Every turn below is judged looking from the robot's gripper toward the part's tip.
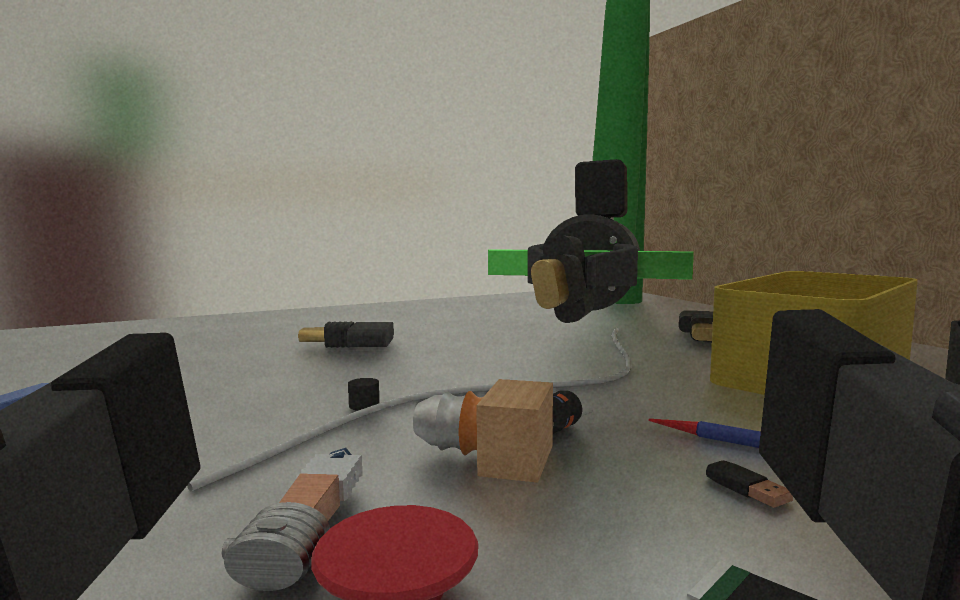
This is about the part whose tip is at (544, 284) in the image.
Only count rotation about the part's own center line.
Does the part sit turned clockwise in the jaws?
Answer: Yes
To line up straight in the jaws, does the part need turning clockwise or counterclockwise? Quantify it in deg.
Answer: 12° counterclockwise
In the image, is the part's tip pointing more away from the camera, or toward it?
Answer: Toward
